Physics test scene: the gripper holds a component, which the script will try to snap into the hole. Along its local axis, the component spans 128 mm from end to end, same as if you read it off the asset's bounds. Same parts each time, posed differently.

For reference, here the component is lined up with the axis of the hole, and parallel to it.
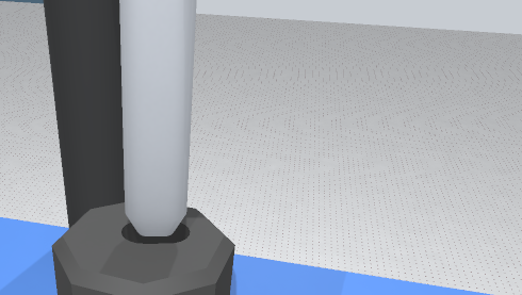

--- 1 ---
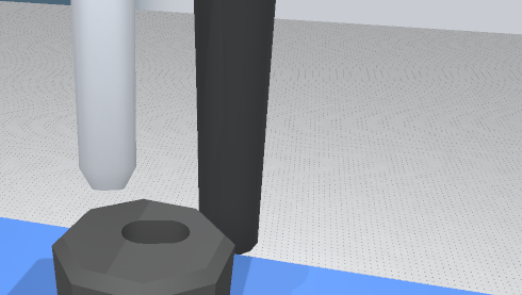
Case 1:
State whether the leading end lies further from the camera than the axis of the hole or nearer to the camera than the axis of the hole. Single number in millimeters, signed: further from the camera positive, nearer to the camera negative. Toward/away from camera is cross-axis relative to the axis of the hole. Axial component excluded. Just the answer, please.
10.8
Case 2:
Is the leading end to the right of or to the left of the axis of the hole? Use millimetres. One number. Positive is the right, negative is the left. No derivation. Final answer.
-8.6
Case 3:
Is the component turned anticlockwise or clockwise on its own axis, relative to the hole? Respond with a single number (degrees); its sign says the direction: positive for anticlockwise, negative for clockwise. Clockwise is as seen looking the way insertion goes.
1

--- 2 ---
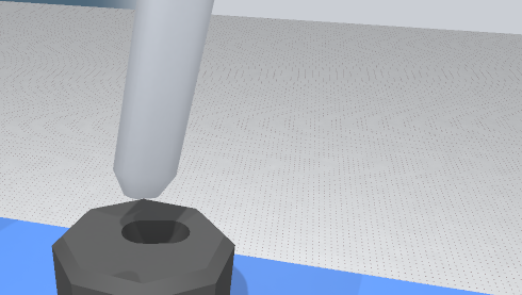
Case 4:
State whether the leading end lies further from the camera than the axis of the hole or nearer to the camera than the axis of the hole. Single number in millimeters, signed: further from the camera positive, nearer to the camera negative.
-1.6
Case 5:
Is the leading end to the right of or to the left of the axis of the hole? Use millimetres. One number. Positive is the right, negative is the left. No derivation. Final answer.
-2.5
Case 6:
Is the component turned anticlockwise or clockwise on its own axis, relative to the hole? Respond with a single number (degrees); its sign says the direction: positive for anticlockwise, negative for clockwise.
22

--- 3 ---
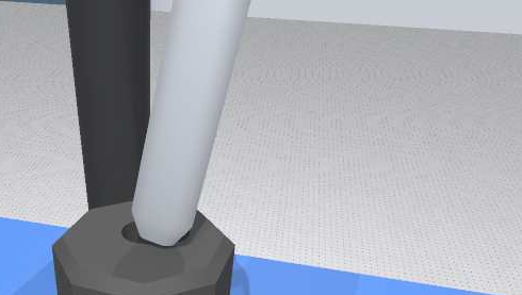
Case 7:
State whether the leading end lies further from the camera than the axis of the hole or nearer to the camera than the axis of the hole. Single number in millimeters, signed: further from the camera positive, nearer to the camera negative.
-3.6
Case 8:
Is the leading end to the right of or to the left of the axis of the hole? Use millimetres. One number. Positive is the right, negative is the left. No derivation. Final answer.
0.3
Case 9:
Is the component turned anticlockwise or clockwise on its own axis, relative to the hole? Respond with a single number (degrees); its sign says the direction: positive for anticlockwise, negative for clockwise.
-24

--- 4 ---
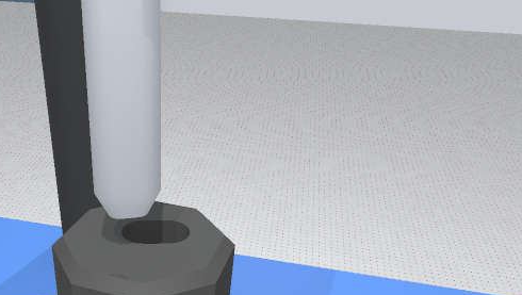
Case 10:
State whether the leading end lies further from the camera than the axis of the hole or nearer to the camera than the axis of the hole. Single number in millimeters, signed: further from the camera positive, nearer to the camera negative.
-5.1
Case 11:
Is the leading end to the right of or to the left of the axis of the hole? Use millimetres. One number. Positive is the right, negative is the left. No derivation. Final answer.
-4.6
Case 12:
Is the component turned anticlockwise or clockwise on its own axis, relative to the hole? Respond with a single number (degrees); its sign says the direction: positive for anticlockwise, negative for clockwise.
11

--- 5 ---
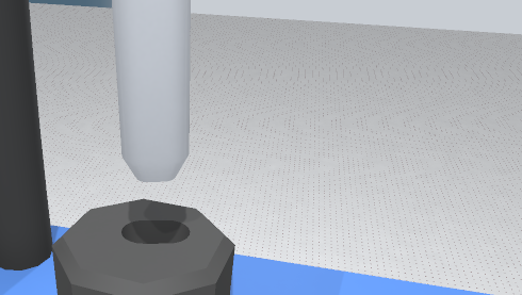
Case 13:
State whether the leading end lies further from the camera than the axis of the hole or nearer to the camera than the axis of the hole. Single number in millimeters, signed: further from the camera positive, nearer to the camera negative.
-1.6
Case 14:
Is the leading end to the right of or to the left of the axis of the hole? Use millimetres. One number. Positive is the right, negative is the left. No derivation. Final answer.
0.0
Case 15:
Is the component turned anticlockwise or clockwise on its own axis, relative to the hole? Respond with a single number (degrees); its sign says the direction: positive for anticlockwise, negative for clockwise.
0

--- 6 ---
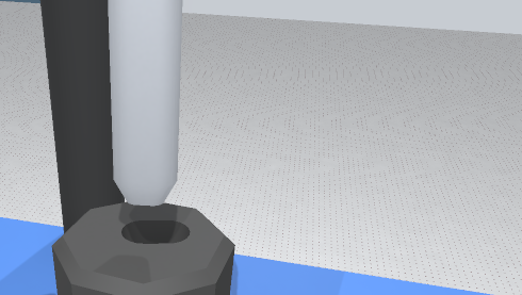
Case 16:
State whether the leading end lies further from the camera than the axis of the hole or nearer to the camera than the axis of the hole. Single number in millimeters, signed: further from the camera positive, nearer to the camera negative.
-0.2
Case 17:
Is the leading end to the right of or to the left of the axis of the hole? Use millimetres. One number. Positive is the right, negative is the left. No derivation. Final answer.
-1.8
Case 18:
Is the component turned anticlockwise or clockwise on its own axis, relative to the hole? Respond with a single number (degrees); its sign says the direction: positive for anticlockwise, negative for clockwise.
-8

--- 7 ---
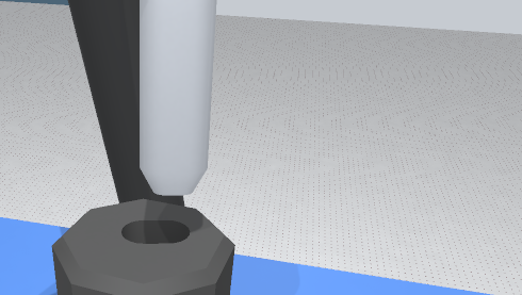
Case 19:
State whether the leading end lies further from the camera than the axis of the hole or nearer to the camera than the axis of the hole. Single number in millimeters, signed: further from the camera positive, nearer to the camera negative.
-3.9
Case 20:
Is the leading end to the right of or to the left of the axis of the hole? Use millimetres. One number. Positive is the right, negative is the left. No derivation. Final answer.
2.8
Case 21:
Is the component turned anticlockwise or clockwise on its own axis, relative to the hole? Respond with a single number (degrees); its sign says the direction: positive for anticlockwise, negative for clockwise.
1
